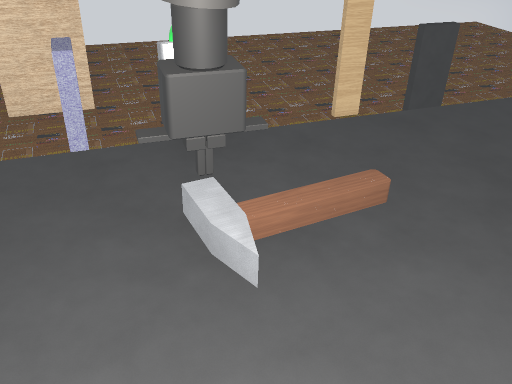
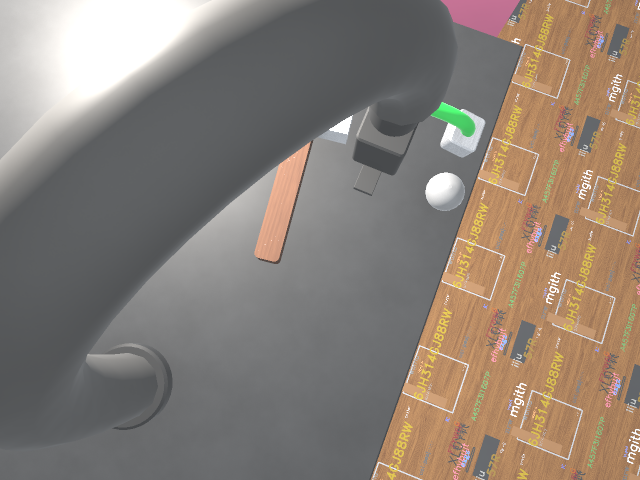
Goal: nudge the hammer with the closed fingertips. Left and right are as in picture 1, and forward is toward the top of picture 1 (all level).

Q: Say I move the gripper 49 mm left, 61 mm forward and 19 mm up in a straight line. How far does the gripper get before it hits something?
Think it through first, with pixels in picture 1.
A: Path of the gripper's tip: (204, 173) to (165, 131)
Height above the table: 13 mm to 32 mm
Nothing is in the way.
Answer: All the way
